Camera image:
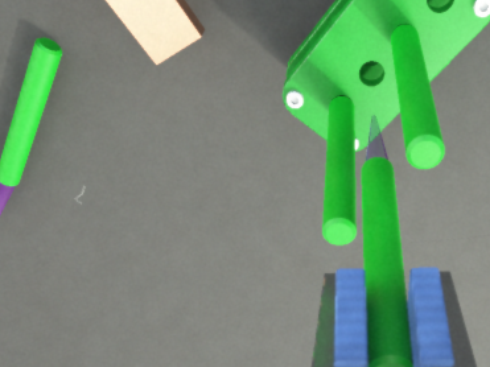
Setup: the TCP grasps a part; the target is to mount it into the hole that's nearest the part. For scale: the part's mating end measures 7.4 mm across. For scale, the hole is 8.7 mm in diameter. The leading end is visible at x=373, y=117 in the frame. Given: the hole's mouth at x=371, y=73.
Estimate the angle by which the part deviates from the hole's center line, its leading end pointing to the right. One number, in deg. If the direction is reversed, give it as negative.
0
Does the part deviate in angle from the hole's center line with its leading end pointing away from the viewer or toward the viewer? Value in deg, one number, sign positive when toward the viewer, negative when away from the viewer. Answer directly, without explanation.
0
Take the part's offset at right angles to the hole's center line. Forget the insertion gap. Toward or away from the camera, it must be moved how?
Toward the camera
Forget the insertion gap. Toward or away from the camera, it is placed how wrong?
Too far away from the camera
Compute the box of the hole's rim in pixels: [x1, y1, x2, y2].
[358, 60, 384, 86]
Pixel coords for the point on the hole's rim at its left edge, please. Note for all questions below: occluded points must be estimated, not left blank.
x=358, y=75
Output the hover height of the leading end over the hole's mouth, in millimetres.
21 mm
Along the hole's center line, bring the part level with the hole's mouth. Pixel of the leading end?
x=372, y=87
